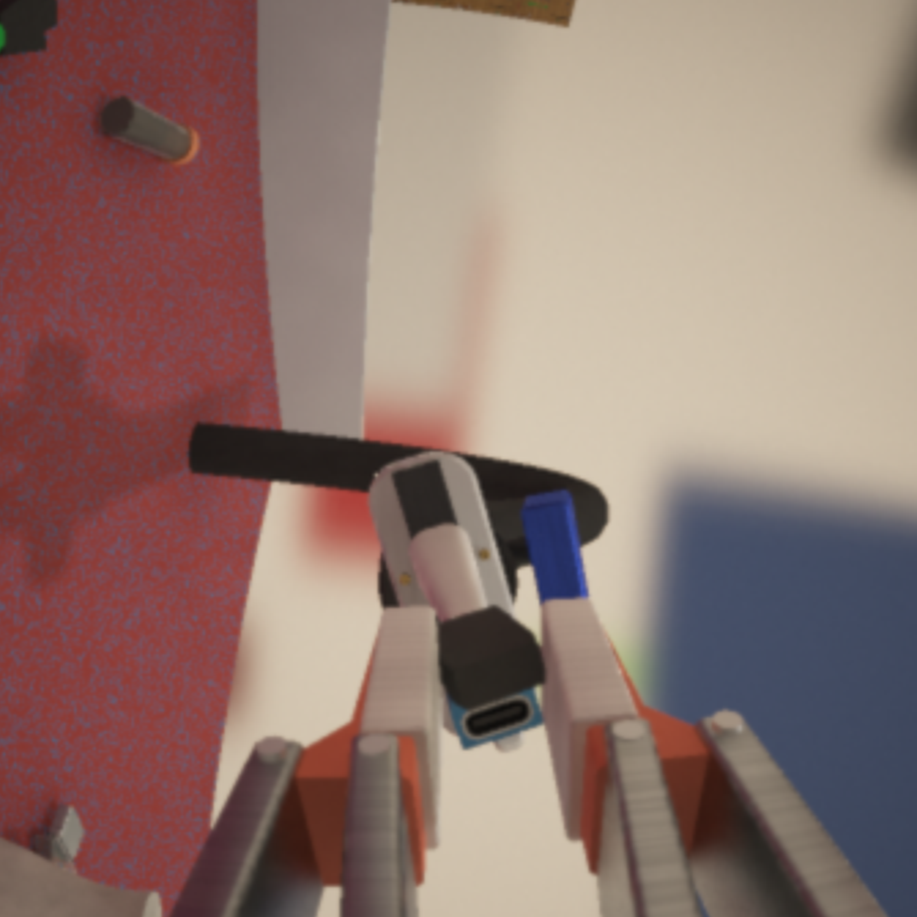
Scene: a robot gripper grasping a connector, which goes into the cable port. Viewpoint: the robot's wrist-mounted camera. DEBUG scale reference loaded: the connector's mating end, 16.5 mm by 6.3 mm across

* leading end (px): (457, 628)
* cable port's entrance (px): (497, 717)
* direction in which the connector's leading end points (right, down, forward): [-0.25, -0.11, 0.96]
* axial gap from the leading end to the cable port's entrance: 1.8 mm
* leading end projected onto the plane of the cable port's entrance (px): (456, 627)
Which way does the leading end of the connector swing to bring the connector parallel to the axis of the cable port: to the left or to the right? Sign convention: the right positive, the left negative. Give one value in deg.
7
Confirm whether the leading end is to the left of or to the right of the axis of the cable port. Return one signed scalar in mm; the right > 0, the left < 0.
-1.4
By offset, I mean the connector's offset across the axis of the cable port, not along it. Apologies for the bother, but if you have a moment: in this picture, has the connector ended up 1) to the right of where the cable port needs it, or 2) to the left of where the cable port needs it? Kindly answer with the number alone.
2
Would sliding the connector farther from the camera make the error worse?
No
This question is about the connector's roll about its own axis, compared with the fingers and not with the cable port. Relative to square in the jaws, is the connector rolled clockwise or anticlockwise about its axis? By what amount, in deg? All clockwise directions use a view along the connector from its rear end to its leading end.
anticlockwise, 13°
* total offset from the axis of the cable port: 26.9 mm
